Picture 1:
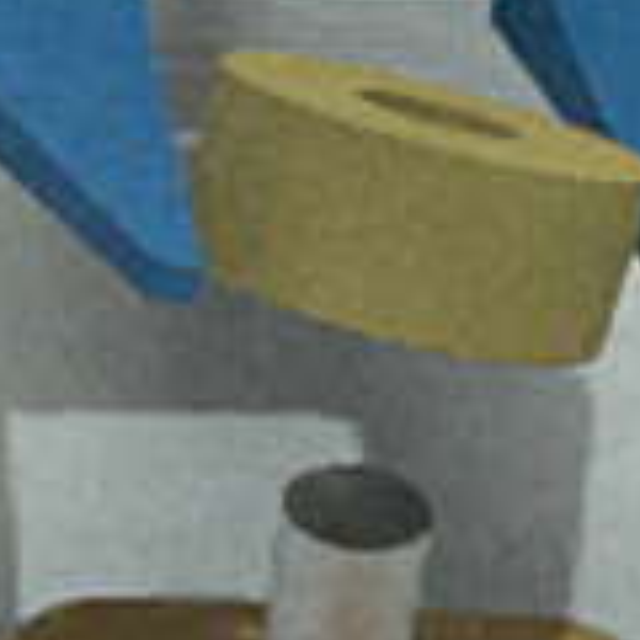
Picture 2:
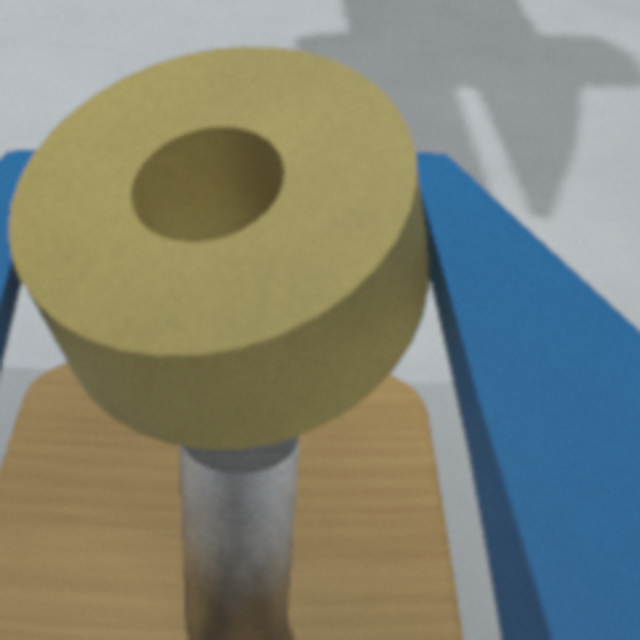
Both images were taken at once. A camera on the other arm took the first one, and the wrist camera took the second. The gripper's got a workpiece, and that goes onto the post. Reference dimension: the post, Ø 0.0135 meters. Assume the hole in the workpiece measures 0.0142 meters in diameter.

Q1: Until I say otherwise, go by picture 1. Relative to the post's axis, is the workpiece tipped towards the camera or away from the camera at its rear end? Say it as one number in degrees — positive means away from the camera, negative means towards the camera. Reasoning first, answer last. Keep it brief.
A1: If it were straight, the workpiece would be seen about 59° from end-on
It's seen about 79° from end-on
Its rear end leans 79 - 59 = 20° away from the camera, so its lower end points towards the camera
Answer: 20
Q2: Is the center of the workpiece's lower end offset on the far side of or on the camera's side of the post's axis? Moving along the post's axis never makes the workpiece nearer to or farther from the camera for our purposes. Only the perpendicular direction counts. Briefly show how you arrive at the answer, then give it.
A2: Picture 1: lower end at [384, 294], post at [356, 507]
Picture 2: lower end at [241, 287], post at [239, 433]
Let g be the gap along the axis, d the offset away from picture 1's camera, and s the offset to the right in picture 1
s ≈ -0.4 mm
In picture 1 it looks 18.4 mm out along the axis: 0.82 g + 0.57 d = 18.4
In picture 2 it looks 14.7 mm out along the axis: 0.75 g - 0.65 d + 0.14 s = 14.7
Solving: g = 21.2 mm, d = 1.8 mm
Answer: Far side
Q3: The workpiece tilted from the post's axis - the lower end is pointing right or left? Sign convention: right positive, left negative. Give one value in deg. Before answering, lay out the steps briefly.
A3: Lower end at [384, 294]
10 mm back along its center line: [418, 182]
If it were straight, that would be at [400, 192]
The difference has a component of 16.3 px right
At about 12.04 px/mm, that's 16.3 / 12.04 = 1.4 mm
Its rear end leans asin(1.4 / 10) = 8° that way, so its lower end points left
Answer: -8
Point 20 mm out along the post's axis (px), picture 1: [386, 317]
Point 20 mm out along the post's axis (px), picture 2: [241, 288]
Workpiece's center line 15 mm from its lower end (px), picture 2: [209, 188]
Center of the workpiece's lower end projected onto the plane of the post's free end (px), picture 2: [239, 443]
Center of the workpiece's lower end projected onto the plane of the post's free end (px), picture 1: [354, 496]
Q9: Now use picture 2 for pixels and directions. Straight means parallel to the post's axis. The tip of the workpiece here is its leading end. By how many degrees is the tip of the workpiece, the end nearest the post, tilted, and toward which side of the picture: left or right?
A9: 12° to the right
